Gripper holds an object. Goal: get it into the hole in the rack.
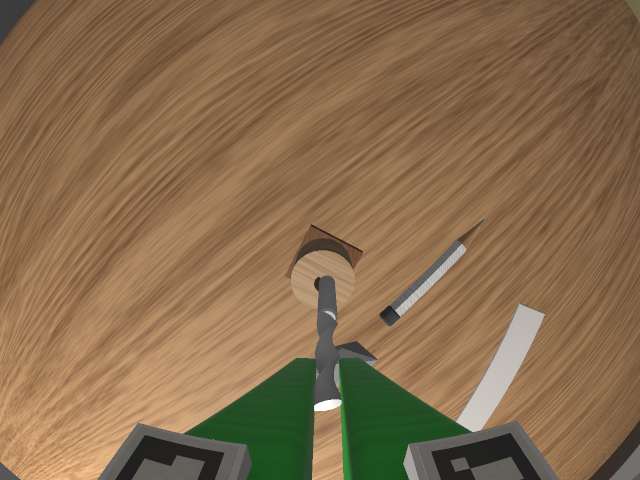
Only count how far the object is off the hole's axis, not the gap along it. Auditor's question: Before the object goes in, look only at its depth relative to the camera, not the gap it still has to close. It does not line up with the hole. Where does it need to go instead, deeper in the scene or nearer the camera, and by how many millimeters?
Deeper in the scene, 2 mm

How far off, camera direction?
2 mm too close to the camera.

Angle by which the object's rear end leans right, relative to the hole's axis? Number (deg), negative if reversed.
0

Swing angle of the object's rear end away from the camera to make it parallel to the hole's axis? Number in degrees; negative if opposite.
0

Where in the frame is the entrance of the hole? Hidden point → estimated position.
[323, 284]

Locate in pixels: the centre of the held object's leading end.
[327, 282]

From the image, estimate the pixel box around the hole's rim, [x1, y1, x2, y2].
[314, 274, 333, 293]

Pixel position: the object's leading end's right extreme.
[333, 282]

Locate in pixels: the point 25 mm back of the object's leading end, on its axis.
[327, 303]

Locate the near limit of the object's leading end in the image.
[327, 276]

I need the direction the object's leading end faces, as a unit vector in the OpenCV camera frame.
[0.02, -0.23, 0.97]

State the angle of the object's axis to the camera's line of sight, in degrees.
22

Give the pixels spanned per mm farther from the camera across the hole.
1.8

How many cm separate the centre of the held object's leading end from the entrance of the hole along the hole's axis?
0.2 cm

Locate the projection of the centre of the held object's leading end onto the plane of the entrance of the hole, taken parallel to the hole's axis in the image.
[327, 280]
